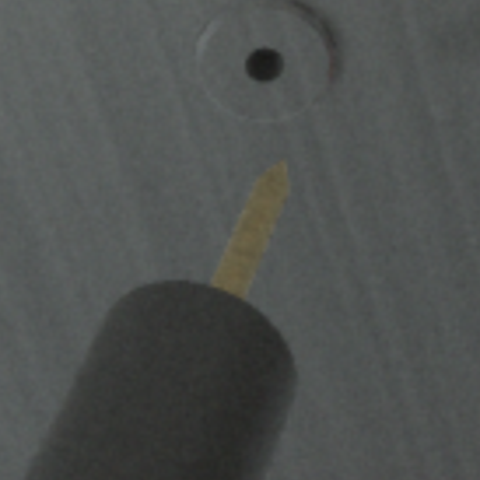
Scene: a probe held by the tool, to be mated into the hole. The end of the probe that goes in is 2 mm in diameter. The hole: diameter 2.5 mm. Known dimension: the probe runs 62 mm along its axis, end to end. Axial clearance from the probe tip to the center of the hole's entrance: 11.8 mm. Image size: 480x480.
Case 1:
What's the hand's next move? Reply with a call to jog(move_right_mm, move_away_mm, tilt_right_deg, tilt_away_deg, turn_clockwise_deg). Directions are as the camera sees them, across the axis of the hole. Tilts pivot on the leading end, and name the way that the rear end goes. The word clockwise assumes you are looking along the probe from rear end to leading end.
jog(-0.9, -0.1, 14, 0, 0)
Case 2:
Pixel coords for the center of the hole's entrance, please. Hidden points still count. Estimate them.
[264, 65]
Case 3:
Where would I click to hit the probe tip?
[283, 161]
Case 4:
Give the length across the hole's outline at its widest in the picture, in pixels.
40 px
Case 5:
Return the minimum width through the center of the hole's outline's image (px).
34 px
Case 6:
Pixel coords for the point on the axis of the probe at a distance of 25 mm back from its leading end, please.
[171, 421]
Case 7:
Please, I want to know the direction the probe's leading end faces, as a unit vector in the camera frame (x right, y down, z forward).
[0.36, -0.47, 0.80]
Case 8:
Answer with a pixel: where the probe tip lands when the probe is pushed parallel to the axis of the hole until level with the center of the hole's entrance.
[279, 65]
